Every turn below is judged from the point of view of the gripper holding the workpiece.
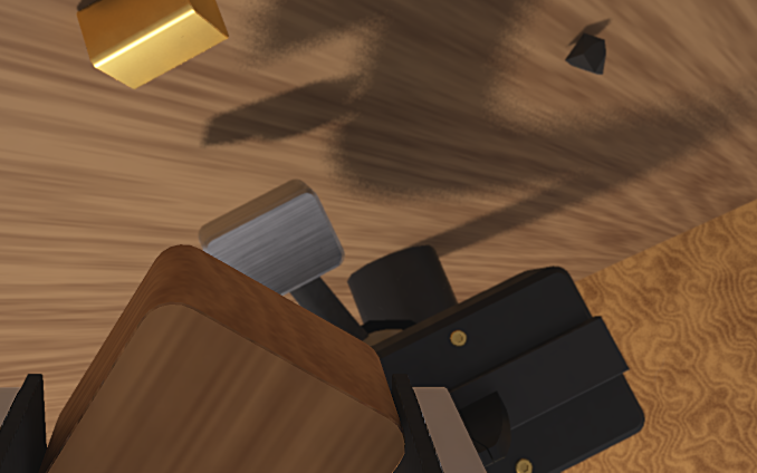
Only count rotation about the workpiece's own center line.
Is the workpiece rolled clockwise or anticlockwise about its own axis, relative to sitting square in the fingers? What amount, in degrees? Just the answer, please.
clockwise, 31.3°
